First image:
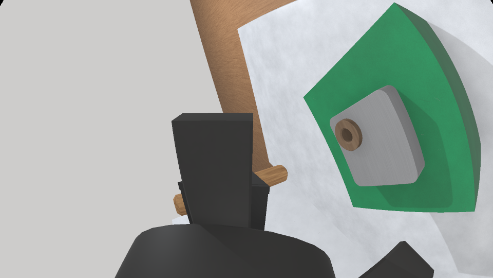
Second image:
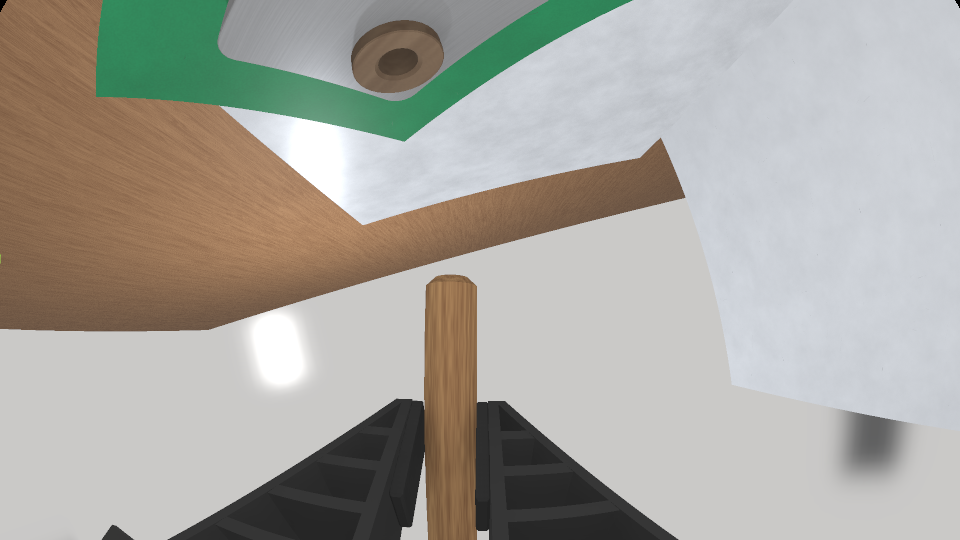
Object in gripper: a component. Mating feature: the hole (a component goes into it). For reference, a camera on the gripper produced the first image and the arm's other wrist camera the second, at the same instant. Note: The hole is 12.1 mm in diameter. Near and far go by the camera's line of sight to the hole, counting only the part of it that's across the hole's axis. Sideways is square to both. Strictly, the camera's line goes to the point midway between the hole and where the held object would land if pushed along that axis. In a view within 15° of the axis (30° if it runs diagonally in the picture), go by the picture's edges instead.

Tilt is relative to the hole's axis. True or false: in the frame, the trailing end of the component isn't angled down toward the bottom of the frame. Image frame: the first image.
True
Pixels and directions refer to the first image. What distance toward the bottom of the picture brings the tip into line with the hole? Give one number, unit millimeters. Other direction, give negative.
0.1
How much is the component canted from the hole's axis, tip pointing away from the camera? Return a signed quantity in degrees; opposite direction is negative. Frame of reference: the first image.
16
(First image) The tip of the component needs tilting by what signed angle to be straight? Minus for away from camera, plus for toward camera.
+16°
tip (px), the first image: (283, 172)
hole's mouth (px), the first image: (346, 136)
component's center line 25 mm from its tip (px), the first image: (252, 183)
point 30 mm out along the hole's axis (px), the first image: (321, 151)
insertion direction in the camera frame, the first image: [0.89, -0.39, 0.24]
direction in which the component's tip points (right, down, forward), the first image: [0.87, -0.19, 0.45]
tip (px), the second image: (451, 278)
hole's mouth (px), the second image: (398, 64)
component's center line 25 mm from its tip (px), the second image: (450, 387)
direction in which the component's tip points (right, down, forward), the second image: [0.00, -0.98, 0.22]
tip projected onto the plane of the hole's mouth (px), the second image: (398, 65)
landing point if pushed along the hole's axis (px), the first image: (346, 136)
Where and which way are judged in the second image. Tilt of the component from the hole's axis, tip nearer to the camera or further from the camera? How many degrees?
6° further
